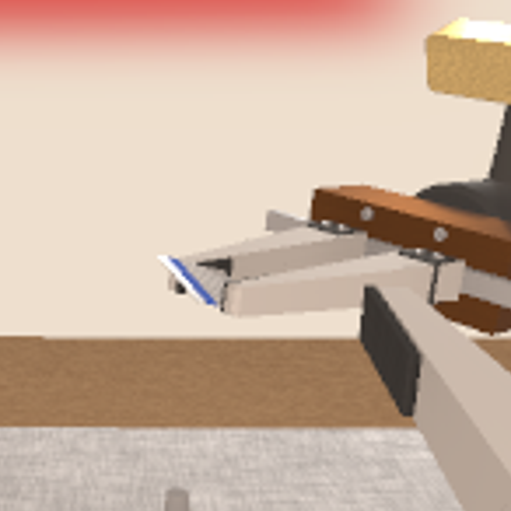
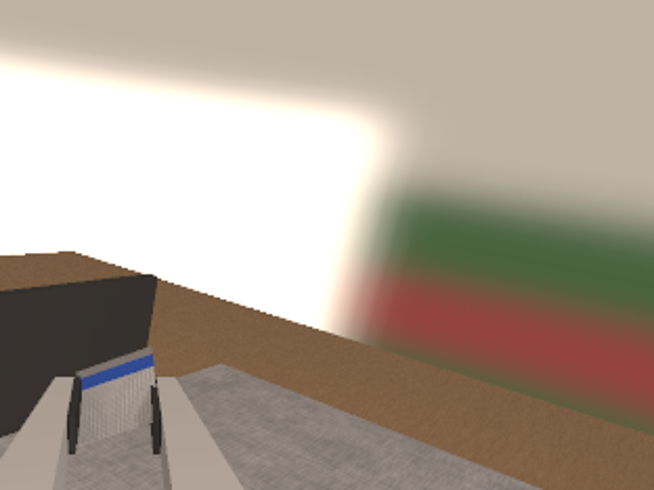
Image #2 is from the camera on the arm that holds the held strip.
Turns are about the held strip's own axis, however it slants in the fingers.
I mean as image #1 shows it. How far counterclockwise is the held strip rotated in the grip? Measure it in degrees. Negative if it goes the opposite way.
-22.6

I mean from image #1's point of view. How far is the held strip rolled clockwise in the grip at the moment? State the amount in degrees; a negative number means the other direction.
22.6

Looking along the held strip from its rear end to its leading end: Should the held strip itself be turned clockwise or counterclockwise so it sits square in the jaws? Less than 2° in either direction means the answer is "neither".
Clockwise

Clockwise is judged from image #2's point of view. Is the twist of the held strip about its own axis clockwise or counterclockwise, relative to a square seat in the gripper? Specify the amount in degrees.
Counterclockwise, 22.6°
